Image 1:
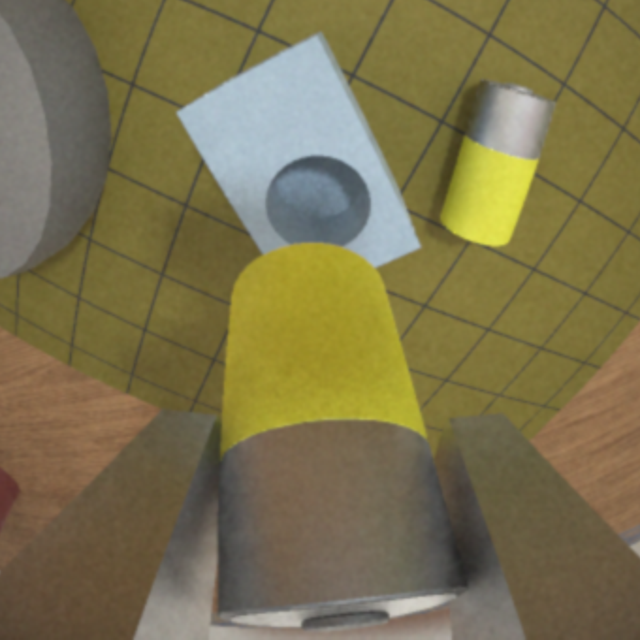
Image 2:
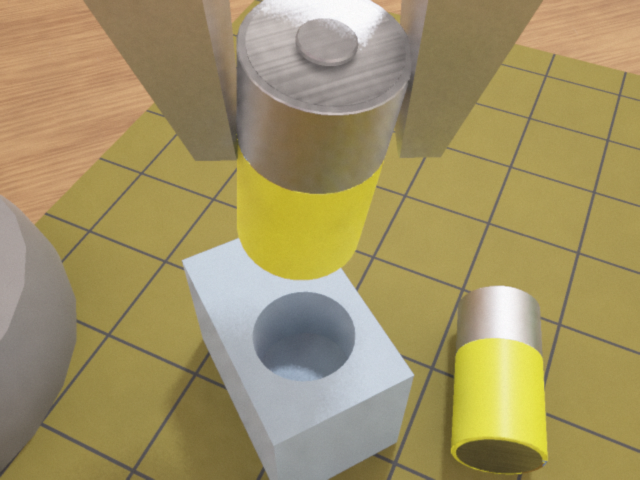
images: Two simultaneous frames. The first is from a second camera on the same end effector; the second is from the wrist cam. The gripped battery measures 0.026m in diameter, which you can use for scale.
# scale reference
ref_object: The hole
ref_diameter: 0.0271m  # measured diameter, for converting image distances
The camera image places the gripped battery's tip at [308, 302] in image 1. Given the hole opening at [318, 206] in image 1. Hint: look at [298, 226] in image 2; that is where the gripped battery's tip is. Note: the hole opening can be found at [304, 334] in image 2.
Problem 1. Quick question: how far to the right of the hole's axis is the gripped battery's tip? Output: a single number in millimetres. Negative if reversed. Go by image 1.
-0.6

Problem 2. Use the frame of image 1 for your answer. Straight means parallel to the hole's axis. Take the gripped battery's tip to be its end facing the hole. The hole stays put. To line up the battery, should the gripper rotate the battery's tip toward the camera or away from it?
Rotate the tip 8° away from the camera.

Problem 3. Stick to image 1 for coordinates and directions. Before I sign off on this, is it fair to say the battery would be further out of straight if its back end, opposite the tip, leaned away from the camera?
Yes

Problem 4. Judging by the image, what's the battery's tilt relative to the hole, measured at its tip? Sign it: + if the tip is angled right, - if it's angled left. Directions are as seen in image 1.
-6°

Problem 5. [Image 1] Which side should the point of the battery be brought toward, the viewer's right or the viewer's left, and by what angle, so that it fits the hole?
The viewer's right, 6°

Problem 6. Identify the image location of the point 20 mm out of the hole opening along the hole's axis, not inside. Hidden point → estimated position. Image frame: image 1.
[315, 243]

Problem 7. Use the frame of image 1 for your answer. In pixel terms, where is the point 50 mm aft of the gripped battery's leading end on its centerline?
[344, 616]

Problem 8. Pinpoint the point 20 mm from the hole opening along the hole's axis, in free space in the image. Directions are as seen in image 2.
[303, 290]

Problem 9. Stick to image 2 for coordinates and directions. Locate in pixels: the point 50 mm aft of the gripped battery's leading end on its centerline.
[326, 45]

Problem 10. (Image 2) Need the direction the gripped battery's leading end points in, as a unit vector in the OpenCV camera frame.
[-0.11, 0.51, 0.85]

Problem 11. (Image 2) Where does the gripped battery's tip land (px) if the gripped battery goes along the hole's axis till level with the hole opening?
[302, 331]

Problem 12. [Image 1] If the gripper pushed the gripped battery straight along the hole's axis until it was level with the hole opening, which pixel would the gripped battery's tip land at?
[316, 202]
